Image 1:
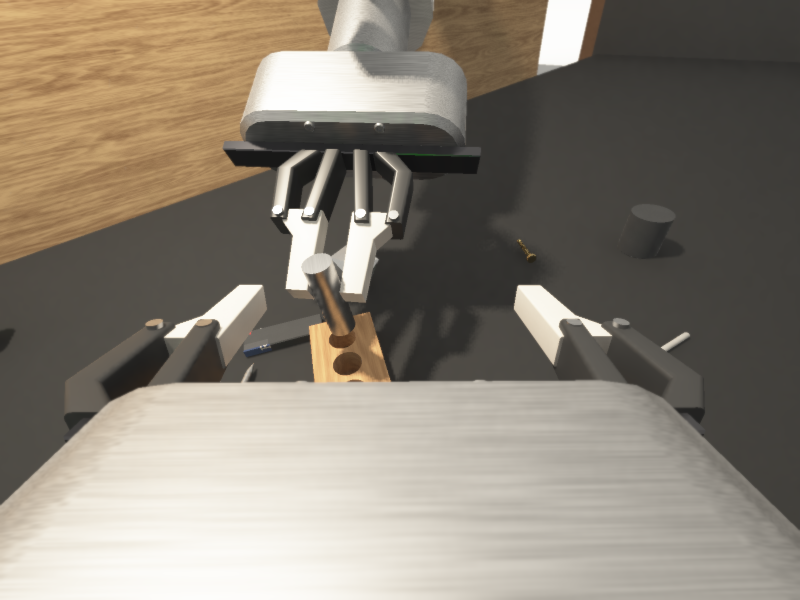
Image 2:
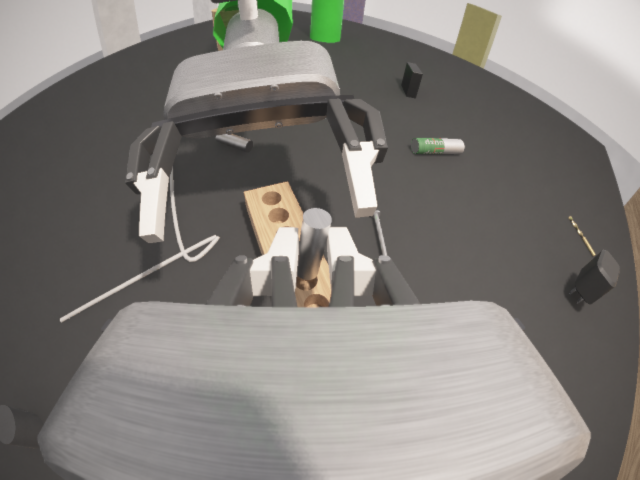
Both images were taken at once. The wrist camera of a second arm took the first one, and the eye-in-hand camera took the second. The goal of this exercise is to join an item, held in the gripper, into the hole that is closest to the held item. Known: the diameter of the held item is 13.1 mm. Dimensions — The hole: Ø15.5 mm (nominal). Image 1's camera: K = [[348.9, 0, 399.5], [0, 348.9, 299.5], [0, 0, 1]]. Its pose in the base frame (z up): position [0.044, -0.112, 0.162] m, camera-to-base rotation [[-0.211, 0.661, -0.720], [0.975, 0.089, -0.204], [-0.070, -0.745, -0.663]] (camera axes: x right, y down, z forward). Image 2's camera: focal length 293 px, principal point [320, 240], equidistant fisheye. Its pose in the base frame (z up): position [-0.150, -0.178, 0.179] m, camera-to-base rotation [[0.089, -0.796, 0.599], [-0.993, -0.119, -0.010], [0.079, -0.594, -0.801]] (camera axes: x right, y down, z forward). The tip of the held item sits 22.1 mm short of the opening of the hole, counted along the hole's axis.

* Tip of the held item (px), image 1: [342, 325]
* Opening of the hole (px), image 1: [347, 363]
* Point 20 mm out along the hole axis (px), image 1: [340, 337]
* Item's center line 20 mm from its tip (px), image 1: [331, 297]
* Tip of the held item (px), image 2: [306, 270]
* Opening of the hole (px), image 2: [305, 279]
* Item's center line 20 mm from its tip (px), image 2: [311, 247]
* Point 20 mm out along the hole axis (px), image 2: [306, 262]
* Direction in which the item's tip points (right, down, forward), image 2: [-0.15, 0.65, 0.74]
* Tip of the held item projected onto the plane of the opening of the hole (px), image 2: [305, 288]
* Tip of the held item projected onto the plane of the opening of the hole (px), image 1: [350, 354]
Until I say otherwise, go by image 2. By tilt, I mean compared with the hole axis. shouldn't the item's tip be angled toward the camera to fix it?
no
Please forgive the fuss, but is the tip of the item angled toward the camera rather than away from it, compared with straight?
Yes
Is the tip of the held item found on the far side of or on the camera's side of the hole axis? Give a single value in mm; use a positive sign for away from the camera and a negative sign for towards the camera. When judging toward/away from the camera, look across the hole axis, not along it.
-6.2
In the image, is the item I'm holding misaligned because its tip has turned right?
No
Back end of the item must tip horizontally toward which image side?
Left
